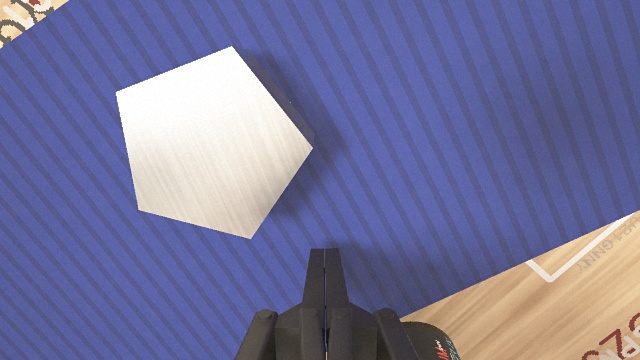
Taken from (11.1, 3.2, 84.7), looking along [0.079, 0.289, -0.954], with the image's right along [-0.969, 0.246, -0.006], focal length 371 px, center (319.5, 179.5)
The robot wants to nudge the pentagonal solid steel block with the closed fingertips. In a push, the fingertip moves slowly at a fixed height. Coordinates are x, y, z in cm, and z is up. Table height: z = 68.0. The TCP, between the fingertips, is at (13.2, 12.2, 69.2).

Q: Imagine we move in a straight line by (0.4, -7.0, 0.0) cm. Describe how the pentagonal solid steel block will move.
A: It slides, and turns counterclockwise by about 35° (seen from above).

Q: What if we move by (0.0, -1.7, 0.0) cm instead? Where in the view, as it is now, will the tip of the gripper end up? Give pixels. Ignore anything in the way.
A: (315, 235)

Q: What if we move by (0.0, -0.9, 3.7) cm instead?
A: (319, 299)
